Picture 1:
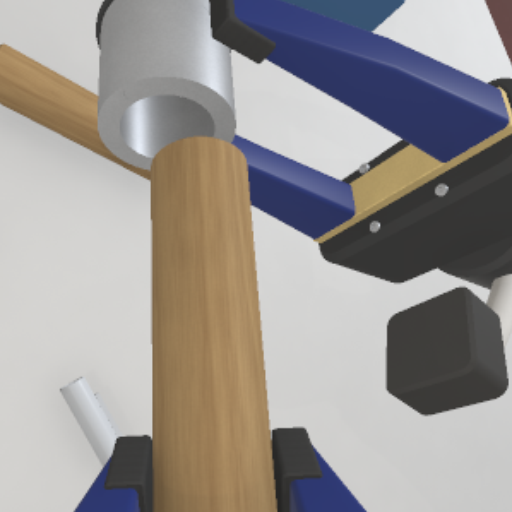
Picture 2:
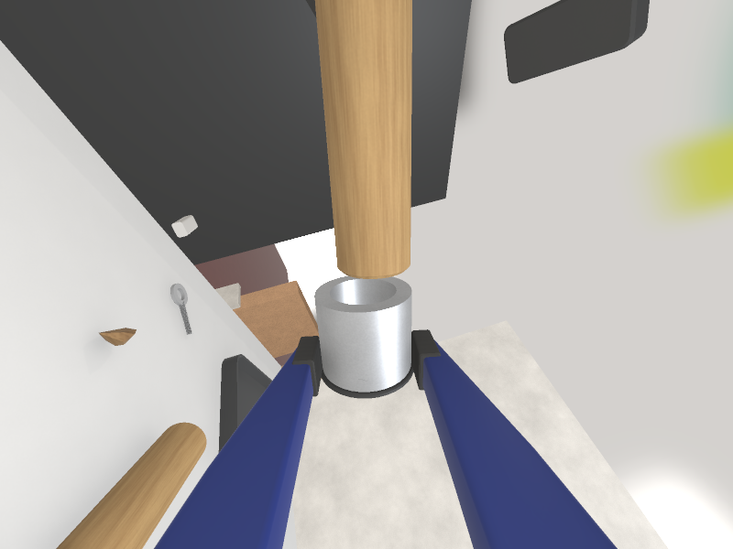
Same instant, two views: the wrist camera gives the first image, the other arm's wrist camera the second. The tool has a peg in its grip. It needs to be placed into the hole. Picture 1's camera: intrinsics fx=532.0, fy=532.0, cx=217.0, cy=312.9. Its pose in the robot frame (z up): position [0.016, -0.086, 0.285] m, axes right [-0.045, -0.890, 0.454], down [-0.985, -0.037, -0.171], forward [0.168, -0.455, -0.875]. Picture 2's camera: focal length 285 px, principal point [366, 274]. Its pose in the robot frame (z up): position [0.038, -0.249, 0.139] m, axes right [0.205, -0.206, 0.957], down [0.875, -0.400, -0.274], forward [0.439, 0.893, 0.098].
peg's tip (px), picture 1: [199, 164]
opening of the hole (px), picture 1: [167, 130]
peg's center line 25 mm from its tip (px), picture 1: [202, 240]
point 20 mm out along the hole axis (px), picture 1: [168, 186]
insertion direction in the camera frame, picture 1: [-0.05, -0.93, 0.36]
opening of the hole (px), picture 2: [363, 290]
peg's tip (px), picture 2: [373, 267]
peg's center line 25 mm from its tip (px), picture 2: [371, 201]
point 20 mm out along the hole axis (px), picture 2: [360, 244]
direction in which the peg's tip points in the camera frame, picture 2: [0.04, 0.94, 0.34]
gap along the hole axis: 12 mm
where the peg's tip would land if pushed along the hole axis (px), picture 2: [374, 297]
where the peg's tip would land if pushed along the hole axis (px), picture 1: [197, 130]
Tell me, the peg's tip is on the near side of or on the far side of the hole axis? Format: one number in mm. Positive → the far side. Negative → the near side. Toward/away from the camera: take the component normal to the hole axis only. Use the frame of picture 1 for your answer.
0
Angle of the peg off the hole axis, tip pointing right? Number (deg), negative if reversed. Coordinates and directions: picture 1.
0
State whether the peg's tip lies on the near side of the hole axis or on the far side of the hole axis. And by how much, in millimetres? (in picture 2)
8 mm to the near side
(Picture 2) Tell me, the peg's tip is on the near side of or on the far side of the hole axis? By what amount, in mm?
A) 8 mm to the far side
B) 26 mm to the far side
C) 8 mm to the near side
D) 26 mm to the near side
C
